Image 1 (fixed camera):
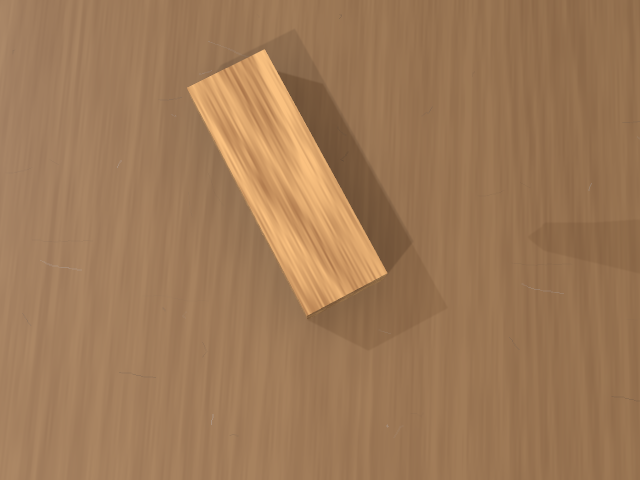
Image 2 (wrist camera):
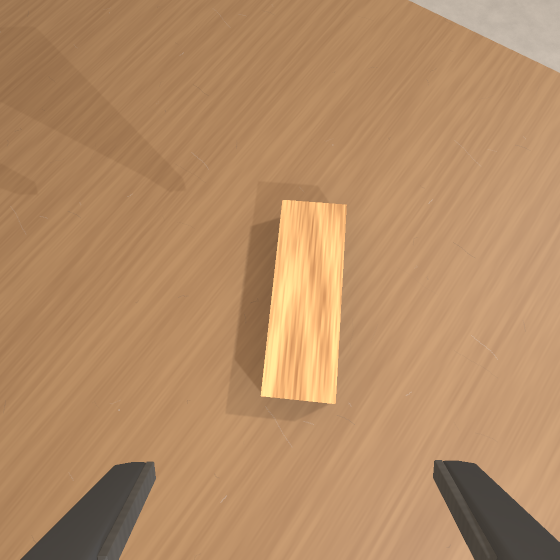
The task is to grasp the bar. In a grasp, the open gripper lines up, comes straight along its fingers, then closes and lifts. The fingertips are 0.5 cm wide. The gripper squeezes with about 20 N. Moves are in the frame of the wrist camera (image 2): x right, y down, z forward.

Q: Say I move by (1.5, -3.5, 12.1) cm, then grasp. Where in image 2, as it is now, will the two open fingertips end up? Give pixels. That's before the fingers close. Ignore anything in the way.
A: (251, 303) and (374, 301)

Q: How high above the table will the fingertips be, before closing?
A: 3.3 cm

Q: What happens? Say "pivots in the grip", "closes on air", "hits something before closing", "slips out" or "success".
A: closes on air

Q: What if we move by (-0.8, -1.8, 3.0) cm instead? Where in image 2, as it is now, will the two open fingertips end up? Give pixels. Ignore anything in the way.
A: (160, 371) and (371, 369)

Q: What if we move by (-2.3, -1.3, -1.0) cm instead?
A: (40, 433) and (346, 431)
